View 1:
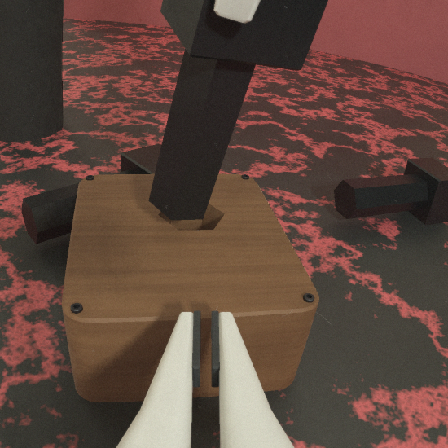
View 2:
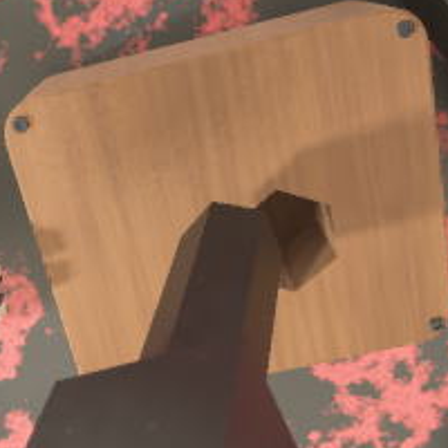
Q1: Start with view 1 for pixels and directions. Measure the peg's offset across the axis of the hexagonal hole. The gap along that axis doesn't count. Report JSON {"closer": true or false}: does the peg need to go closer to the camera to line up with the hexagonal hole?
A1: {"closer": false}
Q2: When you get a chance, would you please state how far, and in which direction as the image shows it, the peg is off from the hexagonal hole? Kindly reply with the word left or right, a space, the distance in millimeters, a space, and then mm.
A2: left 5 mm
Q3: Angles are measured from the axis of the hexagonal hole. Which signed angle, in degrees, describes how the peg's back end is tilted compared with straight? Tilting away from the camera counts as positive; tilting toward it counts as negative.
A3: -11°
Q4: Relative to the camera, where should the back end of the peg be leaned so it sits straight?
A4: Away from the camera
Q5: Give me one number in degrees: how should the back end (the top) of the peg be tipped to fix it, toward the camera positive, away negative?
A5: -11°
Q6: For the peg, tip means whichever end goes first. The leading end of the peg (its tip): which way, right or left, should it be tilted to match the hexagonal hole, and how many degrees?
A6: Right, 10°
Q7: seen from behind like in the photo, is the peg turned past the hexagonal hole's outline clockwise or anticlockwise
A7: anticlockwise
